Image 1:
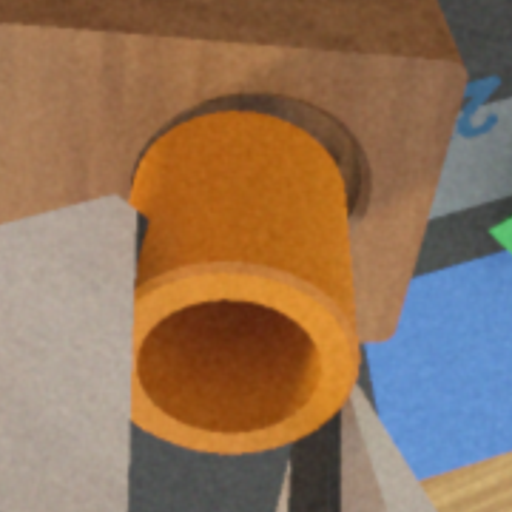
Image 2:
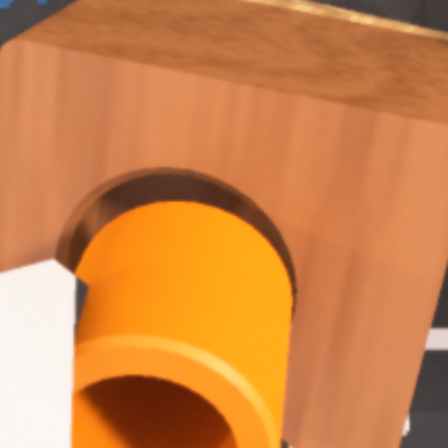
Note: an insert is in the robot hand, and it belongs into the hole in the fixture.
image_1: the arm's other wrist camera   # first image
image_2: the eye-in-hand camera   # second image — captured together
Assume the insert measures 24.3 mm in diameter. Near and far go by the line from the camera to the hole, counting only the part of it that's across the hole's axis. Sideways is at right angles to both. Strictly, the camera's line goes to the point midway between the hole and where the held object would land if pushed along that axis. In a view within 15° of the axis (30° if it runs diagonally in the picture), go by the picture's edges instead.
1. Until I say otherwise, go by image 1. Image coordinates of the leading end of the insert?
(239, 204)
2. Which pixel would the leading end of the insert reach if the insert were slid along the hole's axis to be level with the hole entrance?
(238, 191)
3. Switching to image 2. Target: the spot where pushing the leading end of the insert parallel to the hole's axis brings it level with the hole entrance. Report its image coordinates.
(188, 290)
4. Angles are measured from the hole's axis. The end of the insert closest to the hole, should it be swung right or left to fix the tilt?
It should be swung right.
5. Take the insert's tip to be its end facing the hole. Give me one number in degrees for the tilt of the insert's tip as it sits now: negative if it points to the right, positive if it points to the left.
+6°
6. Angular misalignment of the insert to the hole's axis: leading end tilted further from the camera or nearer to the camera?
Nearer
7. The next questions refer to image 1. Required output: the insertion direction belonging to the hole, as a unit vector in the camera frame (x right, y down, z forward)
[-0.12, -0.64, 0.75]
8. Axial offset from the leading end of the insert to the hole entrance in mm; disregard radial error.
2 mm
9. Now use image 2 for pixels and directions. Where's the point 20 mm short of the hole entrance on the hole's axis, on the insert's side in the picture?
(129, 371)
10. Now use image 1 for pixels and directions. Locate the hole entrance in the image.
(252, 194)
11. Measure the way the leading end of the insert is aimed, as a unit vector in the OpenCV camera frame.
[-0.05, -0.59, 0.81]
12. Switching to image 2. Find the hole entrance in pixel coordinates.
(174, 284)
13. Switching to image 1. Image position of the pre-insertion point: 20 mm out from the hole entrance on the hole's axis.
(264, 316)
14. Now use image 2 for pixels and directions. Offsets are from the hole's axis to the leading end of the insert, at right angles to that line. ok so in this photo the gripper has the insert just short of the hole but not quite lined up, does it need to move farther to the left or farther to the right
farther to the left
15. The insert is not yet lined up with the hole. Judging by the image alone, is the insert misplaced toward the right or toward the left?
Toward the right
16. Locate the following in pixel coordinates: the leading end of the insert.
(184, 299)
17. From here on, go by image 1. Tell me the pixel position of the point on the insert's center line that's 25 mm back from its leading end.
(230, 354)
